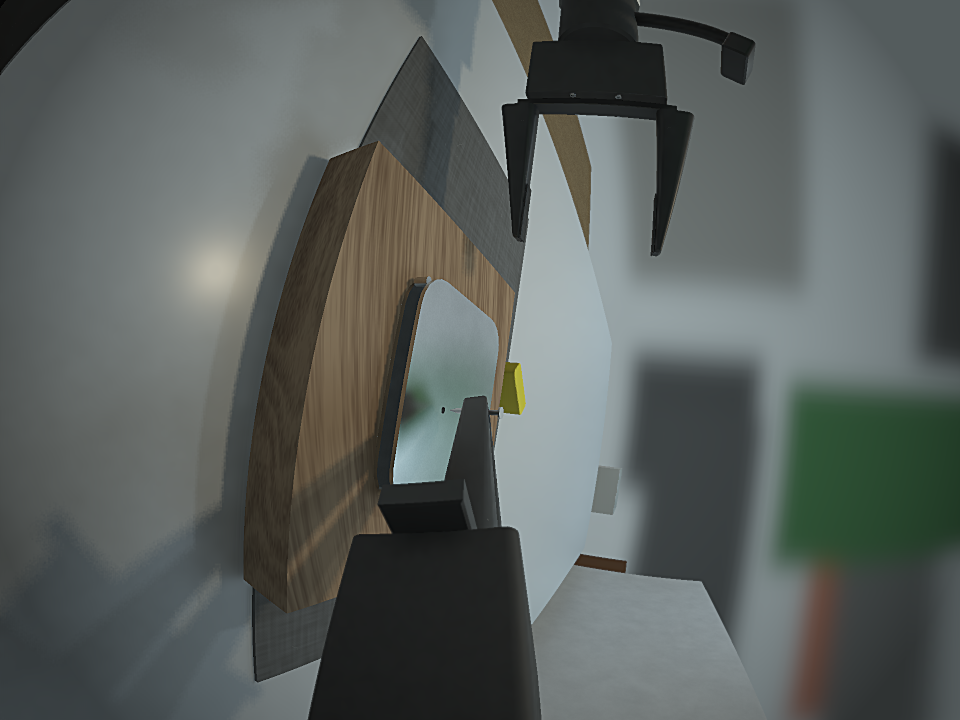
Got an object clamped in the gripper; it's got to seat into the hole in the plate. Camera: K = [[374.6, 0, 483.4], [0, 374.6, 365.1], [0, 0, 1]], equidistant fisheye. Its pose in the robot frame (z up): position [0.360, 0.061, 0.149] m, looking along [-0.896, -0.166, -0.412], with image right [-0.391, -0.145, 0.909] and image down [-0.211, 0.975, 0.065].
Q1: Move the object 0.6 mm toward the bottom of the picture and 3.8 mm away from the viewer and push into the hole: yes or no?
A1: No. Swing the object's back end 4° toward the bottom of the picture, pivoting on its tip. Then make that move, and guide it straight in.
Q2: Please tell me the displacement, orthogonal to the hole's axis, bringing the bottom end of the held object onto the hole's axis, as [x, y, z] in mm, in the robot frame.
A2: [-3.8, 0.4, 0.0]
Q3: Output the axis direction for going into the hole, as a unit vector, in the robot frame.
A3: [0.00, 0.00, -1.00]
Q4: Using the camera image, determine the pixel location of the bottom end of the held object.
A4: [450, 410]
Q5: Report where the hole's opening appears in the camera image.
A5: [443, 410]
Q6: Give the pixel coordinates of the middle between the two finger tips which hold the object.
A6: [477, 407]
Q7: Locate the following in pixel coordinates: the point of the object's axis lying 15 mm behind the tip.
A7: [475, 411]
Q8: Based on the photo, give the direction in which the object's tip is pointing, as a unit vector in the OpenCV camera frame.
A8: [-0.91, 0.00, 0.41]
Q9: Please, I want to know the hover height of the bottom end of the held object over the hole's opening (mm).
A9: 6.5
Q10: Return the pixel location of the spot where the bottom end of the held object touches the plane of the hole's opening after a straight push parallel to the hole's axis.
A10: [439, 408]
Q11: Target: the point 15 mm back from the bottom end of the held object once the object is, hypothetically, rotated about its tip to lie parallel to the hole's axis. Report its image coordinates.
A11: [475, 413]
